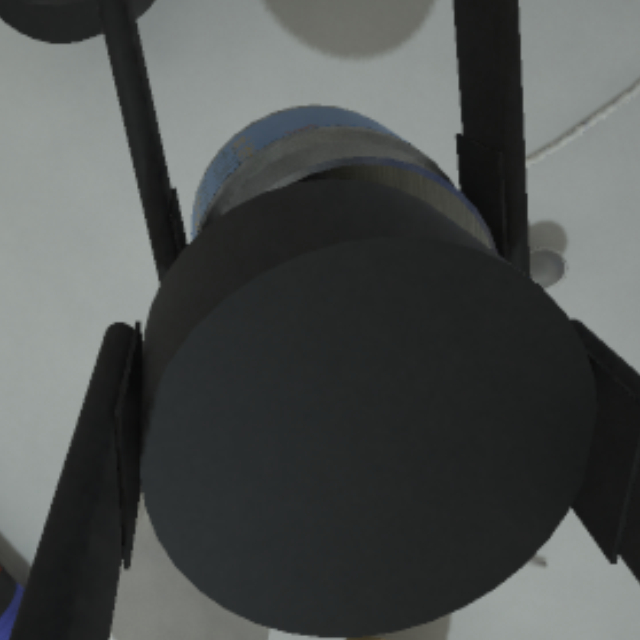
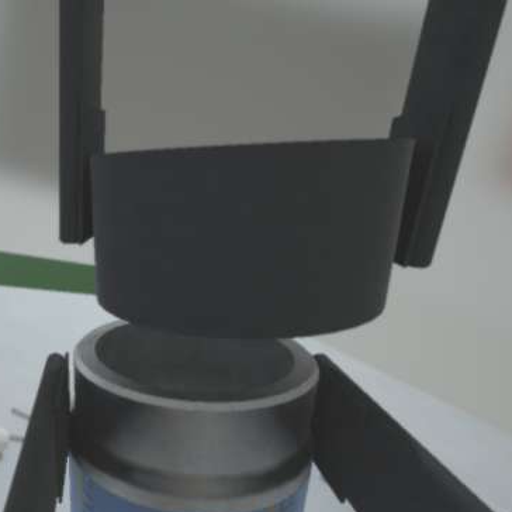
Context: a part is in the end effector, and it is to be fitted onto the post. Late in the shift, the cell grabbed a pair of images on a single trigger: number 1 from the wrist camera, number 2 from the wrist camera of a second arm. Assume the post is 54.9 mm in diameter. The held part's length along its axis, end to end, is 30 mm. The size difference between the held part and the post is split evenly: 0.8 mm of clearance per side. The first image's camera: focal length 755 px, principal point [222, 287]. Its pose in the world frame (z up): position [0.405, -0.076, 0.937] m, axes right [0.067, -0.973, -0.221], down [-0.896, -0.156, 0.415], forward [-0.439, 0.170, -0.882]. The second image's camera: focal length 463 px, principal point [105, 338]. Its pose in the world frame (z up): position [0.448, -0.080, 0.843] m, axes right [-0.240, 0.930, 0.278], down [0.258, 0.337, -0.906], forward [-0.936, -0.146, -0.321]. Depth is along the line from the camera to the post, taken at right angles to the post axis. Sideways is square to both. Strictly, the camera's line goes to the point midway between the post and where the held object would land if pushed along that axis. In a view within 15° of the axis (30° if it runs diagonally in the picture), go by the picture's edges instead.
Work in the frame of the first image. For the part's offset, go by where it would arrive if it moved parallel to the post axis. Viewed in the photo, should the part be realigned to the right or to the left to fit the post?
Right
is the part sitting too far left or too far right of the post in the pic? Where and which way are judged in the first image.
too far left
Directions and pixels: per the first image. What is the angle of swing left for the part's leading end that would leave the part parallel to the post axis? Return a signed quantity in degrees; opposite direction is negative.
-2.1
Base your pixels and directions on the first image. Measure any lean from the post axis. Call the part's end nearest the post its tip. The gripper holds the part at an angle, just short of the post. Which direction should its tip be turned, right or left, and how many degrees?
Right, 2.1 degrees
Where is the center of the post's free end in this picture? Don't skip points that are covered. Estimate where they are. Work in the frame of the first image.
[354, 307]
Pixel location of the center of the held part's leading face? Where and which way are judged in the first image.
[323, 356]
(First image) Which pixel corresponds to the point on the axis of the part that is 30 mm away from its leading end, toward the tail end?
[372, 458]
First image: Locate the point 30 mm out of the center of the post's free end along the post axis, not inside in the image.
[398, 387]
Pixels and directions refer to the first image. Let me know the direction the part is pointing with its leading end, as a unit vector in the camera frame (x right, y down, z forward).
[-0.09, -0.36, 0.93]
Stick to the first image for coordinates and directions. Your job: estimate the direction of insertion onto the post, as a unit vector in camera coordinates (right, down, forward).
[-0.05, -0.36, 0.93]
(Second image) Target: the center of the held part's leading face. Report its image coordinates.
[230, 293]
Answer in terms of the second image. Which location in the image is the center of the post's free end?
[191, 348]
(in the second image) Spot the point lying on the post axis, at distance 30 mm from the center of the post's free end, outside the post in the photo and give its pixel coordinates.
[200, 214]
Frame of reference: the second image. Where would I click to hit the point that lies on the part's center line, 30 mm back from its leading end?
[238, 149]
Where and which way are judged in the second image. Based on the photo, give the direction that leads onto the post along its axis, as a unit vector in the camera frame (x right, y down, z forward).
[0.00, 0.94, 0.35]
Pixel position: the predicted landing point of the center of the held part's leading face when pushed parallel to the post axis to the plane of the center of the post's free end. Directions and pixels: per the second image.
[225, 344]
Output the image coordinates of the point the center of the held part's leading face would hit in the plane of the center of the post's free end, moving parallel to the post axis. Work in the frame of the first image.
[311, 326]
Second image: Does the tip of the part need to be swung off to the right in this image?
No.
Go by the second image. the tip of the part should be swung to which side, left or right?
left
